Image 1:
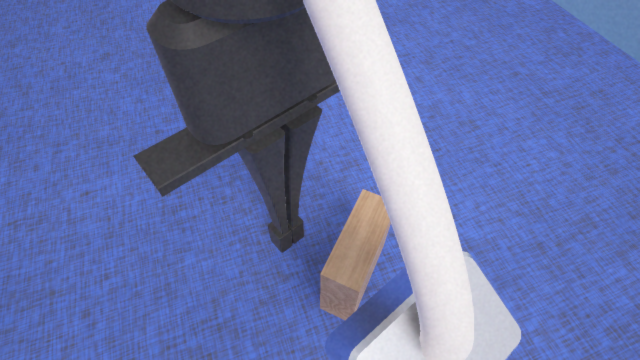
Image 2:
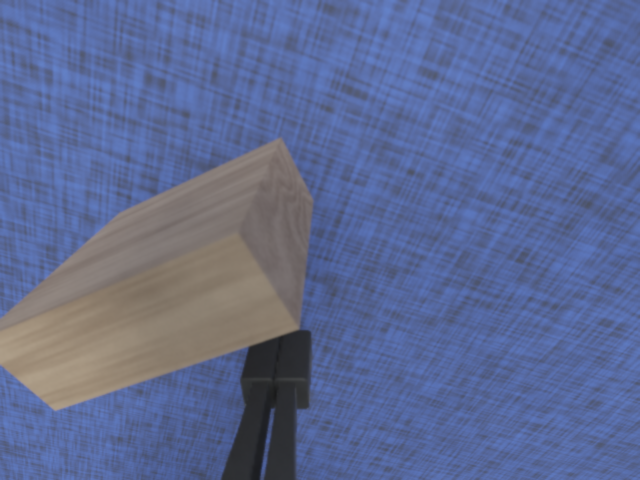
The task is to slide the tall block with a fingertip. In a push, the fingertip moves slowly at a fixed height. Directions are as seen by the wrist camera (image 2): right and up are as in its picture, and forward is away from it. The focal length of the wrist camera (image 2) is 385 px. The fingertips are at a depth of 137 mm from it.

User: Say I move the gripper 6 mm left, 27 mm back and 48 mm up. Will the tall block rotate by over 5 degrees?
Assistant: Yes

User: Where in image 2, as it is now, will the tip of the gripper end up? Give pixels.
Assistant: (252, 203)

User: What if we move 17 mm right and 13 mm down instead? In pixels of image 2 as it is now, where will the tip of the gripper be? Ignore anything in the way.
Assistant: (330, 380)

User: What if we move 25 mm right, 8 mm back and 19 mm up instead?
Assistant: (356, 294)

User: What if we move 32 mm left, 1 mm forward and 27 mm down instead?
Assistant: (195, 417)

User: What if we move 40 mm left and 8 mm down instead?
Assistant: (170, 366)
